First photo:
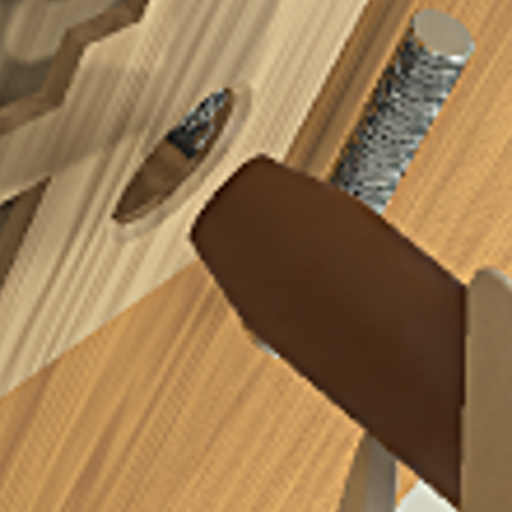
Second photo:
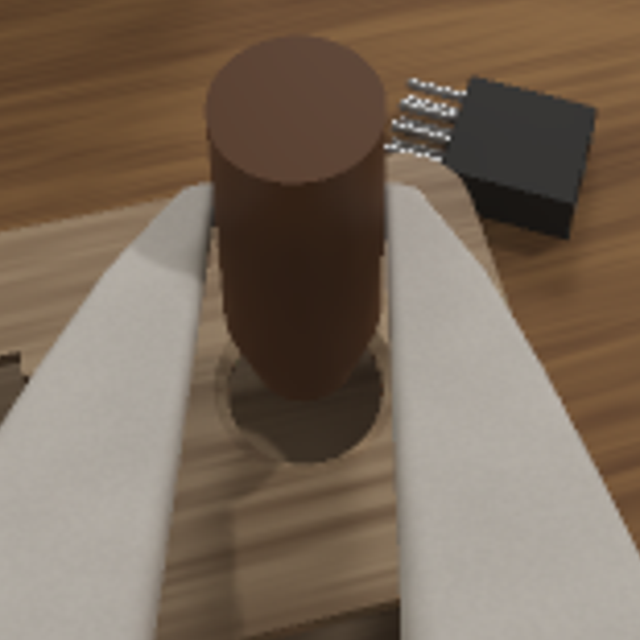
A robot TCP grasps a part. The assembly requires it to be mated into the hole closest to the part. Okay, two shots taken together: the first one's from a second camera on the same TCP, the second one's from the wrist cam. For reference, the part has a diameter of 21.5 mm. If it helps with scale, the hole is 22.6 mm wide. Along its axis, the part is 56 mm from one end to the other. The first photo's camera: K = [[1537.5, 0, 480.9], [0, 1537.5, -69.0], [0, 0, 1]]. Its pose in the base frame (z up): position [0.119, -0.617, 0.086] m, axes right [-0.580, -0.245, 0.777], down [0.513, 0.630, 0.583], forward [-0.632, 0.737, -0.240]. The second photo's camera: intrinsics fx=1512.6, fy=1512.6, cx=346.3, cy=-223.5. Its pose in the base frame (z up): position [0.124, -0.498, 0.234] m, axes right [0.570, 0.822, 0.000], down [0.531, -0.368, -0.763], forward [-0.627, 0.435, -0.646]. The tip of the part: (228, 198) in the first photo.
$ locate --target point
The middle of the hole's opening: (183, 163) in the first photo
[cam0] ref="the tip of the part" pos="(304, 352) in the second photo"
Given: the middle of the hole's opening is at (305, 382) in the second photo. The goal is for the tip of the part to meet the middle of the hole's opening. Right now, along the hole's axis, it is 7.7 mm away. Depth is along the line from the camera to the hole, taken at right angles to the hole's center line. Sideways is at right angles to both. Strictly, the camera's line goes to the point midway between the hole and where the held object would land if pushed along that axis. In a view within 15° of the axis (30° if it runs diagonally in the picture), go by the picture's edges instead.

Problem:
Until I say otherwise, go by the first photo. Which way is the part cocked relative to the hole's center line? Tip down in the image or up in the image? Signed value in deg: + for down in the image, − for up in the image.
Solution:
0
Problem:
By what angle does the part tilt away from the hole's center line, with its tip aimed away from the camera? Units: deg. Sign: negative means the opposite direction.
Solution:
0
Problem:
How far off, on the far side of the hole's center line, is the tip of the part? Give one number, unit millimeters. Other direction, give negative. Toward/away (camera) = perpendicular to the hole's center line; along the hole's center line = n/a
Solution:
0.3
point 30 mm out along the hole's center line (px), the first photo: (356, 309)
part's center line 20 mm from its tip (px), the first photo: (344, 296)
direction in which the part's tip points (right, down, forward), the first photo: [-0.78, -0.58, 0.24]
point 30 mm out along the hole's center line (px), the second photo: (301, 268)
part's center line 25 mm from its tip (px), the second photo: (301, 253)
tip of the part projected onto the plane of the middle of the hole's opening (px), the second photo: (305, 379)
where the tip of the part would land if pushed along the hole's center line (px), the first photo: (185, 162)
